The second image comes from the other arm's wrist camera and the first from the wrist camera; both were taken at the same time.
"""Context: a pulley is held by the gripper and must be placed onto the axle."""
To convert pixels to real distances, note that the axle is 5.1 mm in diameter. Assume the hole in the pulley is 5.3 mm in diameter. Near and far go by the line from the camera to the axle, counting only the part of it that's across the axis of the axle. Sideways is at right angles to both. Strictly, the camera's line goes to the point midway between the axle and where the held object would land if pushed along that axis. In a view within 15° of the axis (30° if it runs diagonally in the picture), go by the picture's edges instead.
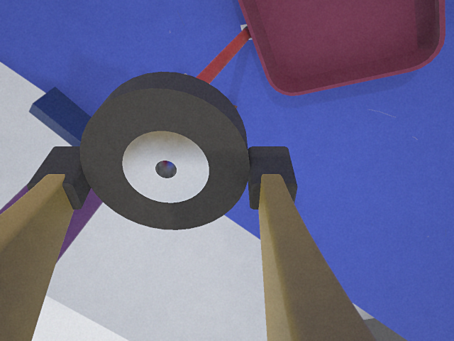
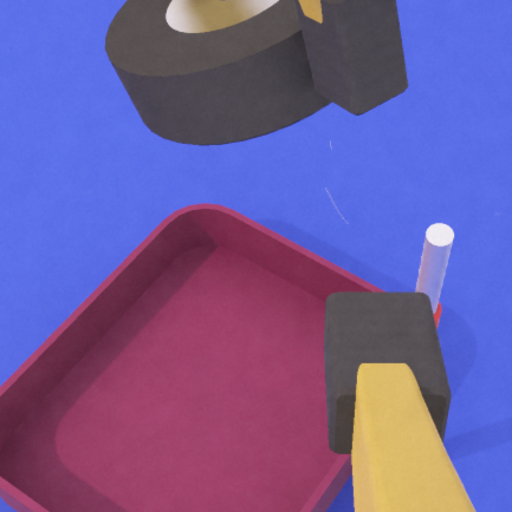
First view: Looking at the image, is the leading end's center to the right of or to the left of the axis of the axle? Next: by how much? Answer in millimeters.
7 mm right

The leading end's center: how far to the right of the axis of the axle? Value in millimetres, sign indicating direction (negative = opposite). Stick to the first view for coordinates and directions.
7

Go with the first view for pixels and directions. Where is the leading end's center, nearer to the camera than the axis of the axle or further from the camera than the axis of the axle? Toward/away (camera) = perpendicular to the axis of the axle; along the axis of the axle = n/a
nearer

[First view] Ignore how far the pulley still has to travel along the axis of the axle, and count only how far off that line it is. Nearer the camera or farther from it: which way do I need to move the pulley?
Farther from it.

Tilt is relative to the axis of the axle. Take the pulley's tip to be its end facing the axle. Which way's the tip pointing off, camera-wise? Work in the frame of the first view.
Away from the camera.

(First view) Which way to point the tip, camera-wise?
Toward the camera.
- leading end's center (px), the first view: (172, 144)
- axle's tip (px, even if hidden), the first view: (158, 128)
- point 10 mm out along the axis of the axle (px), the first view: (145, 141)
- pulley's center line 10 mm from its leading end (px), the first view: (167, 164)
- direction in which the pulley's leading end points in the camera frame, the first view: [0.00, -0.56, 0.83]
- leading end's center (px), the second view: (261, 63)
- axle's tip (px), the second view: (440, 234)
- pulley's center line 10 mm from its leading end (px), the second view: (238, 5)
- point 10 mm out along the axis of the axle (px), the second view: (447, 200)
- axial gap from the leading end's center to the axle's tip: 32 mm
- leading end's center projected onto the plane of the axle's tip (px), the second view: (272, 192)
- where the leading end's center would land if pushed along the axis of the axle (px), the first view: (214, 93)

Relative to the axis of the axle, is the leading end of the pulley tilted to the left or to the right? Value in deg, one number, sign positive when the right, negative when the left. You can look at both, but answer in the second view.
17

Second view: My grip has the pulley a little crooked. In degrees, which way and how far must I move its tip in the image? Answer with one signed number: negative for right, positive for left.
17°

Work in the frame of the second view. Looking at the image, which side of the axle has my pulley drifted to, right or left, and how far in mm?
Left, 32 mm

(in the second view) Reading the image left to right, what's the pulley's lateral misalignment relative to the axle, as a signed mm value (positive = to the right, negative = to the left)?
-32 mm
